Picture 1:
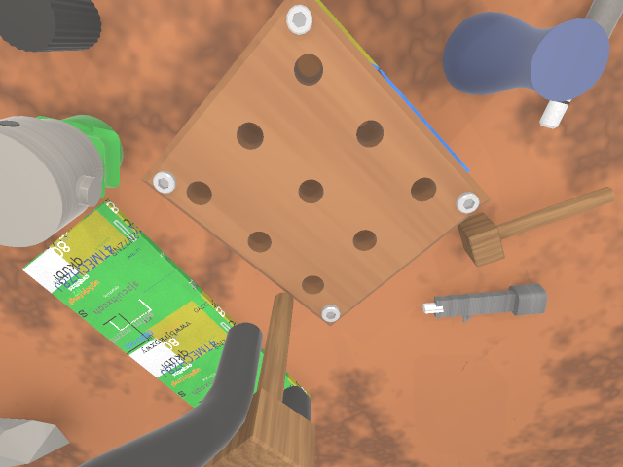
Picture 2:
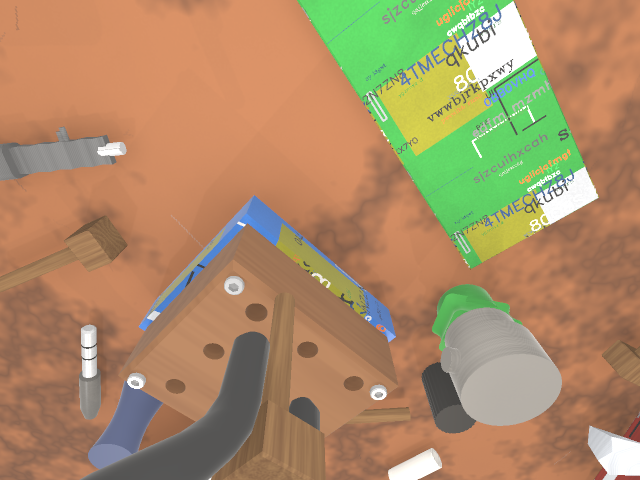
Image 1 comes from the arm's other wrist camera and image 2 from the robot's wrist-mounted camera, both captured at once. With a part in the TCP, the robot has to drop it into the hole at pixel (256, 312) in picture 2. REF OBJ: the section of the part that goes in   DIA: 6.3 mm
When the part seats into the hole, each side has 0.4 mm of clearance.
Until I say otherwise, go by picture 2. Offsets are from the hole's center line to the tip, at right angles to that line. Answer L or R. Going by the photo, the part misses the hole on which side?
R

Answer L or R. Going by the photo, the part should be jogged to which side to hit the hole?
L

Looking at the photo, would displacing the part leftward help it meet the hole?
Yes

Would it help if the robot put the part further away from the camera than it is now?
Yes
